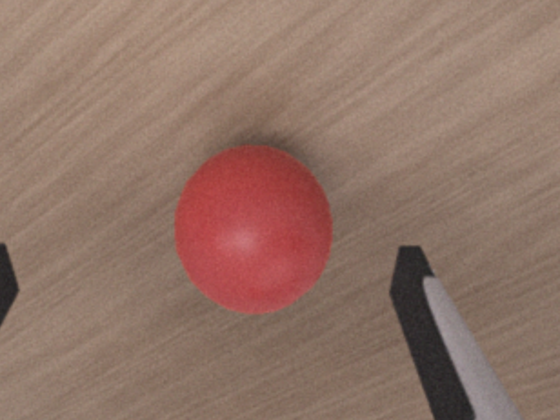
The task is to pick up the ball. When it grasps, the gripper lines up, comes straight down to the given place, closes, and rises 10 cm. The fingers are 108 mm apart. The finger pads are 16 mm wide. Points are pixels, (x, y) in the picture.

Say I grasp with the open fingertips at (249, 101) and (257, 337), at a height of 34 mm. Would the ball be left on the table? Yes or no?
No
